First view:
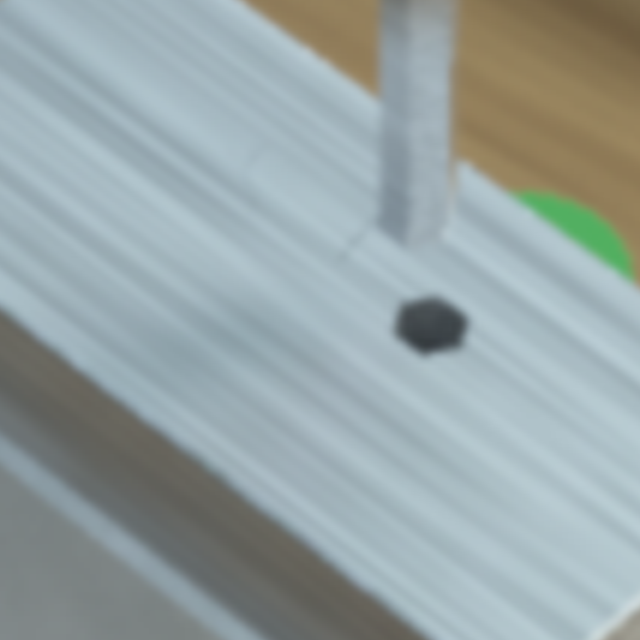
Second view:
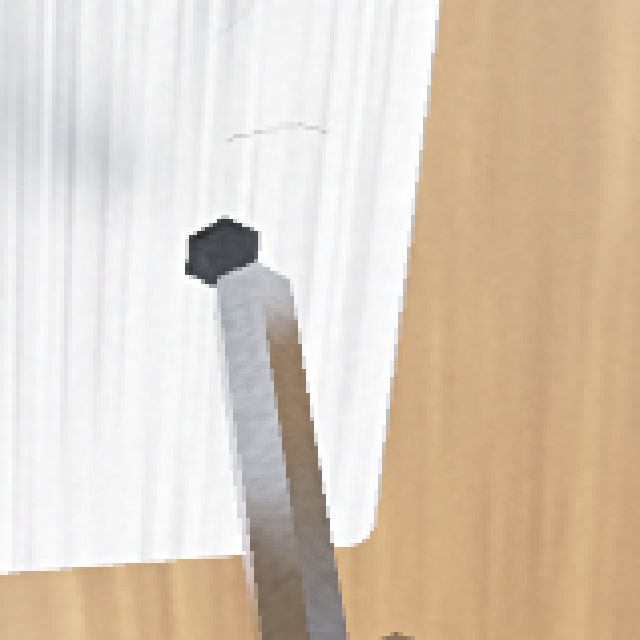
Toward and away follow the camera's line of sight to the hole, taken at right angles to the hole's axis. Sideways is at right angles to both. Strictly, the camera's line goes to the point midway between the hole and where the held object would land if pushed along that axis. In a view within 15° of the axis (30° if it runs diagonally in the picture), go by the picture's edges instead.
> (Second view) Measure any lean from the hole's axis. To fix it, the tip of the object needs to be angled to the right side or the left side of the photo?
It needs to be angled to the left side.
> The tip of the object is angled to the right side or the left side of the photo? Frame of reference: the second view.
It is angled to the right side.
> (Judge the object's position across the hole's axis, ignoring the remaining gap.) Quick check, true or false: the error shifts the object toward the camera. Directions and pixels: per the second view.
True
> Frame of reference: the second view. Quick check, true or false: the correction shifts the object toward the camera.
False
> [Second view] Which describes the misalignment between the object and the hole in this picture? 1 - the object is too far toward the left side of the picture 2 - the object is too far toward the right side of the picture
2
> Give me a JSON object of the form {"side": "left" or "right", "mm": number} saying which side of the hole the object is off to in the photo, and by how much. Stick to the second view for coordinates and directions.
{"side": "right", "mm": 1.0}
